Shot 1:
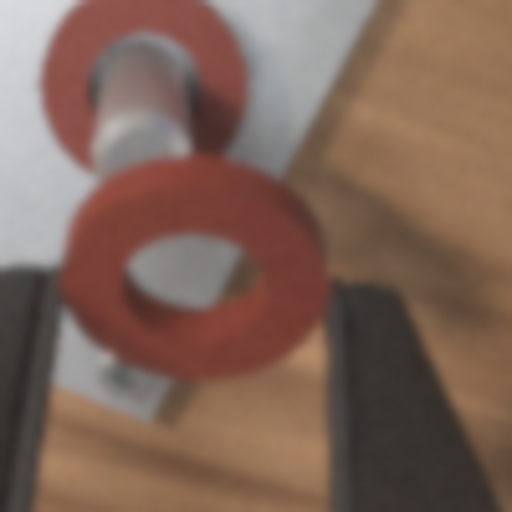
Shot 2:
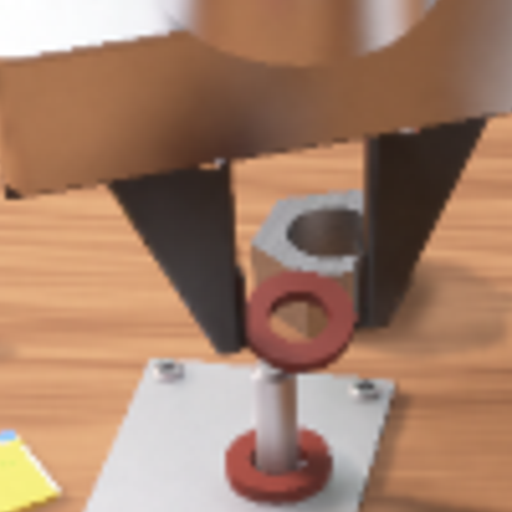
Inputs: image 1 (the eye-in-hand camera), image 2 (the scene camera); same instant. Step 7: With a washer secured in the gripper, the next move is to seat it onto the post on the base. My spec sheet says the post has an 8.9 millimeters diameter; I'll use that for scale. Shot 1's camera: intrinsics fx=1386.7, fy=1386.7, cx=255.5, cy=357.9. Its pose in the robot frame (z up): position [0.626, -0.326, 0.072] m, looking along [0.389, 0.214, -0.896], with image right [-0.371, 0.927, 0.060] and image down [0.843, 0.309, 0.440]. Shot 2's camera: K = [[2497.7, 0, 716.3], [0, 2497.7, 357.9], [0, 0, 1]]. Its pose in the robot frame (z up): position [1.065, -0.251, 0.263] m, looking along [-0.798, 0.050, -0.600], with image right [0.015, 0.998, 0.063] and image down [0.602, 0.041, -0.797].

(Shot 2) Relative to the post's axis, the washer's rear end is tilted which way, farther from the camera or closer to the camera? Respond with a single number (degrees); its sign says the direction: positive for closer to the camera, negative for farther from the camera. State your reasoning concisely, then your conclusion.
If it were straight, the washer would be seen about 54° from end-on
It's seen about 32° from end-on
Its rear end leans 54 - 32 = 22° closer to the camera, so its leading end points farther from the camera
So: 22

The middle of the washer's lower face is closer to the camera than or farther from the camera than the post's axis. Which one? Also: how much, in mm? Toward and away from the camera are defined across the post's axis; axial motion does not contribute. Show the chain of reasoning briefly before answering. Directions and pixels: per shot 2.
Shot 2: leading end at [299, 327], post at [273, 364]
Shot 1: leading end at [196, 255], post at [141, 163]
Let g be the gap along the axis, d the offset away from shot 2's camera, and s the offset to the right in shot 2
s ≈ 5.5 mm
In shot 2 it looks 7.1 mm out along the axis: 0.8 g + 0.6 d = 7.1
In shot 1 it looks 7.3 mm out along the axis: 0.31 g - 0.94 d + 0.14 s = 7.3
Solving: g = 11.3 mm, d = -3.2 mm
So: closer, 3.2 mm

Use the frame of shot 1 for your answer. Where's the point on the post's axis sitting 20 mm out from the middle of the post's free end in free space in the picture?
[137, 246]

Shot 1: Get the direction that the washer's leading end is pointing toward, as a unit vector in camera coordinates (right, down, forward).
[0.01, -0.73, 0.68]

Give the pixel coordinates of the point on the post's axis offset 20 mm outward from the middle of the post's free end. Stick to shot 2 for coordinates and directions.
[268, 283]

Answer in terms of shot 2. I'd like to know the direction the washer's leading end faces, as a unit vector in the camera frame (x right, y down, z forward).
[-0.13, 0.53, 0.84]

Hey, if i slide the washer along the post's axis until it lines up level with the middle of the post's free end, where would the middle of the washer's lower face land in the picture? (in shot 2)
[301, 372]

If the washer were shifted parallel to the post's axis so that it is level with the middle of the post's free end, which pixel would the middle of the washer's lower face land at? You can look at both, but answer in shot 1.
[194, 208]
